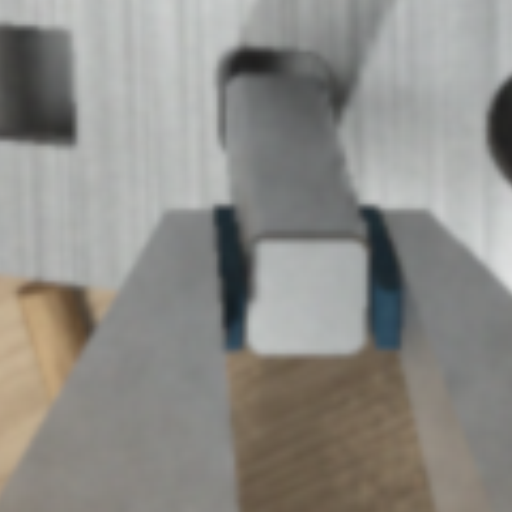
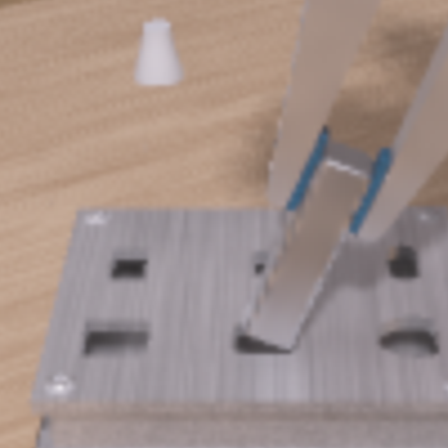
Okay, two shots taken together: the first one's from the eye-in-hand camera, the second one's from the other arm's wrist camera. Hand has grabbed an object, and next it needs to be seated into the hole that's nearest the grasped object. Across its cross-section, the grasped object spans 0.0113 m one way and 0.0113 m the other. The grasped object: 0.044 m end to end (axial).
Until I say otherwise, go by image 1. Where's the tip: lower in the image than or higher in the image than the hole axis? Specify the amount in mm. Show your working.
Tip at x=276, y=122, hole at x=275, y=108
Gap along the axis ≈ 2.1 mm
Pushed straight in, it lands at x=282, y=115
Its miss has a component of 6.3 px toward the bottom of the picture
Scale that way ≈ 8.5 px/mm
Offset = 6.3 / 8.5 = 0.7 mm
Answer: 0.7 mm lower

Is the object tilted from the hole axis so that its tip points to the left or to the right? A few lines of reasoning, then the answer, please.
Tip at x=276, y=122
30 mm back along its center line: x=295, y=231
If it were straight, that would be at x=178, y=226
The difference has a component of 110.7 px to the right
At about 9.93 px/mm, that's 110.7 / 9.93 = 11.1 mm
Its tail end leans asin(11.1 / 30) = 22° that way, so its tip points to the left
Answer: left
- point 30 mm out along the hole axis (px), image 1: x=179, y=210
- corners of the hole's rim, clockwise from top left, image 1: x=220, y=48, x=329, y=57, x=331, y=169, x=223, y=157
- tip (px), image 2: x=267, y=330
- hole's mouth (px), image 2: x=264, y=336
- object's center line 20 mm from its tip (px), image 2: x=302, y=254
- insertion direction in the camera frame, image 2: [0.03, 0.86, 0.51]
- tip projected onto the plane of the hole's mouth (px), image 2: x=267, y=338
